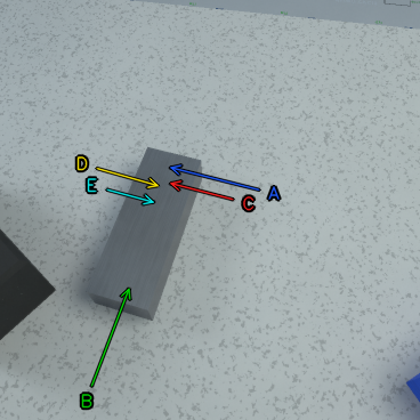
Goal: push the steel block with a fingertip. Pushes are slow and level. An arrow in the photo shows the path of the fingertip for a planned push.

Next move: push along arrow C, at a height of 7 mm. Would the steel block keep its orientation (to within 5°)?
No
